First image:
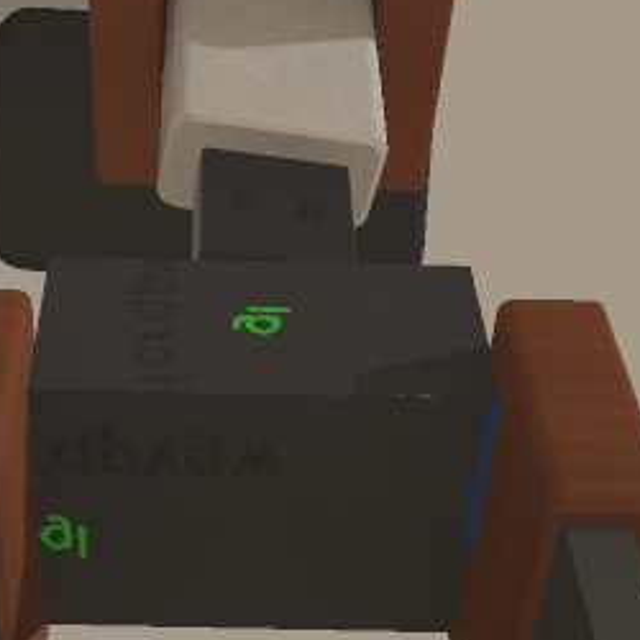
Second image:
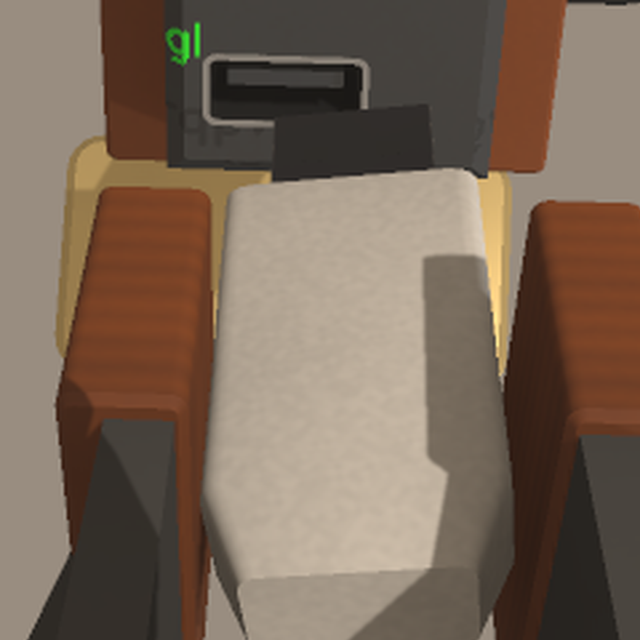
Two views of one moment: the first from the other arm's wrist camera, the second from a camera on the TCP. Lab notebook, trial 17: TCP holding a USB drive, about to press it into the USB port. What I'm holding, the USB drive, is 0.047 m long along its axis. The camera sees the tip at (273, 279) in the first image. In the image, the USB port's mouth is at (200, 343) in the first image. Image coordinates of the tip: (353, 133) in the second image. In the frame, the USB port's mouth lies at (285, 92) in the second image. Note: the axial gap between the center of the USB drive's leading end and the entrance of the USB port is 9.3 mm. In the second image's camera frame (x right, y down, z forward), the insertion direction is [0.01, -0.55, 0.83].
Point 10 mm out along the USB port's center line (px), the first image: (201, 266)
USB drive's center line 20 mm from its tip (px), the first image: (269, 115)
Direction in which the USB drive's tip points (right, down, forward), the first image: [-0.01, 0.78, -0.62]
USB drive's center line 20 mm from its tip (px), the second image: (356, 298)
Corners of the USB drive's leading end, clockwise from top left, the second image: (273, 115), (429, 101), (432, 151), (280, 163)
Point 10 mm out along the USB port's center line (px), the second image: (283, 141)
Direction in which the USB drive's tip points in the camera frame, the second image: [0.02, -0.69, 0.72]
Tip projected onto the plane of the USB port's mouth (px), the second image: (351, 88)
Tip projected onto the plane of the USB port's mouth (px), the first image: (277, 351)

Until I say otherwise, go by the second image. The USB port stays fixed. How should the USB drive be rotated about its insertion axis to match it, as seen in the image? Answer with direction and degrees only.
clockwise 8 degrees

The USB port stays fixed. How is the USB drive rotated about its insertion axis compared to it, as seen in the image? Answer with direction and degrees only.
counterclockwise 8 degrees

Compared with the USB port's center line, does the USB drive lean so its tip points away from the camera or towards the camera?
Towards

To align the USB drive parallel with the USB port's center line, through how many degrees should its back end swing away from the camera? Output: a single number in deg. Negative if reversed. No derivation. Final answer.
-10

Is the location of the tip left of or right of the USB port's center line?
Right

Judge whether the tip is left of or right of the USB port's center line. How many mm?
5.5 mm right

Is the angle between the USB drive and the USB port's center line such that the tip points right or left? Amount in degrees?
1° right

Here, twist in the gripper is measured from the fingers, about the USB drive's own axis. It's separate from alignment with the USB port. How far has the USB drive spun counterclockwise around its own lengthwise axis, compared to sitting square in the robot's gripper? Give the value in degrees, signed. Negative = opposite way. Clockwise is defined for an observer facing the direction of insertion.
8

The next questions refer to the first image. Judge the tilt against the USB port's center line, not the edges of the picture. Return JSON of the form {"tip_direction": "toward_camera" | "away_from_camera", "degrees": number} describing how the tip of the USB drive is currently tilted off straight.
{"tip_direction": "away_from_camera", "degrees": 10}

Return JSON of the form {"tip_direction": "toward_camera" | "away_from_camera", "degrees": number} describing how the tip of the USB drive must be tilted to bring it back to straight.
{"tip_direction": "toward_camera", "degrees": 10}
